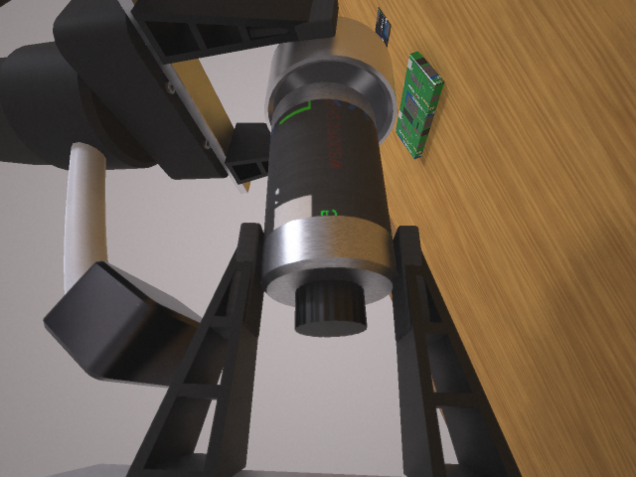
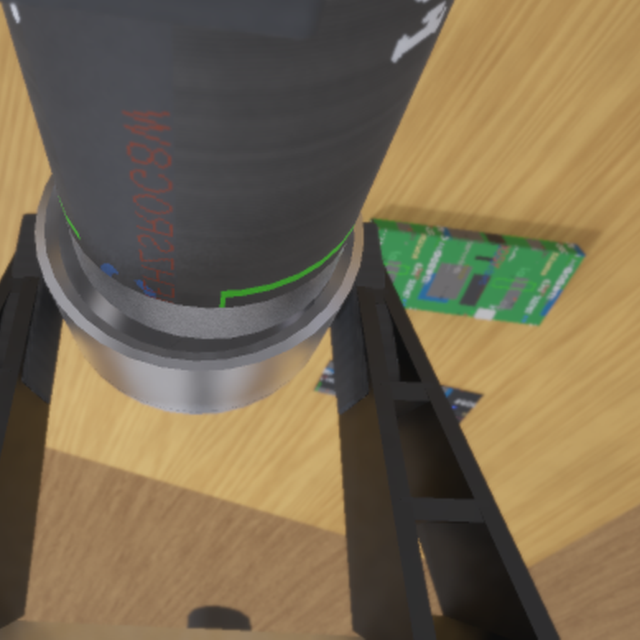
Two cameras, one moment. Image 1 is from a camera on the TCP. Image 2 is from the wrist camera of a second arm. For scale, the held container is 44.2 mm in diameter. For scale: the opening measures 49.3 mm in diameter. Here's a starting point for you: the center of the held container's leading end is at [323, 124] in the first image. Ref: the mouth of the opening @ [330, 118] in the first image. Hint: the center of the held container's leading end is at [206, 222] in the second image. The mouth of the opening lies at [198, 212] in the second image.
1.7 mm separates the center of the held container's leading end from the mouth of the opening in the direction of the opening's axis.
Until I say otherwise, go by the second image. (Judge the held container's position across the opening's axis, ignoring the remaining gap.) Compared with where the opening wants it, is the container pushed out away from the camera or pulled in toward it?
Pulled in

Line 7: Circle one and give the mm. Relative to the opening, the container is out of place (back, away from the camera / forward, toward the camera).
Forward, toward the camera, 3.1 mm

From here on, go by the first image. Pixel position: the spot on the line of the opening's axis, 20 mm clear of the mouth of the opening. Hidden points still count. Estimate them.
[329, 153]

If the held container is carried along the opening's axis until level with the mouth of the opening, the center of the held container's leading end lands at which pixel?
[323, 121]

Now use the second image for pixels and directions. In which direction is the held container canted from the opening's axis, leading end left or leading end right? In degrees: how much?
0 degrees

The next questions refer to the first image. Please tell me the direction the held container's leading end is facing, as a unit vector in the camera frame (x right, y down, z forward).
[-0.02, -0.88, 0.48]

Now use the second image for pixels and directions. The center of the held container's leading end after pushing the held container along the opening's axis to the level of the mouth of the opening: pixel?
[206, 227]

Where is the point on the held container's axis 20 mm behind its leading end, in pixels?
[211, 135]

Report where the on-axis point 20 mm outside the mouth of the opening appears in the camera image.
[201, 132]

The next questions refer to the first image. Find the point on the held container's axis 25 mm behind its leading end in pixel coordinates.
[325, 169]

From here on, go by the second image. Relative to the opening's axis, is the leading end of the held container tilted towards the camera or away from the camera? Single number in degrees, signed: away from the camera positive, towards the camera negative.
-3

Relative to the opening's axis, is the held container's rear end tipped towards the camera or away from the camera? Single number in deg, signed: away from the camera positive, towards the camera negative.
3

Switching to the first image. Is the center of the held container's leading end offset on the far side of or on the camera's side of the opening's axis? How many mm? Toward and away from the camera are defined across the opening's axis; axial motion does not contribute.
1.9 mm to the far side

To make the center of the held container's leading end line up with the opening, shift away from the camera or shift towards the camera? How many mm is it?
1.9 mm towards
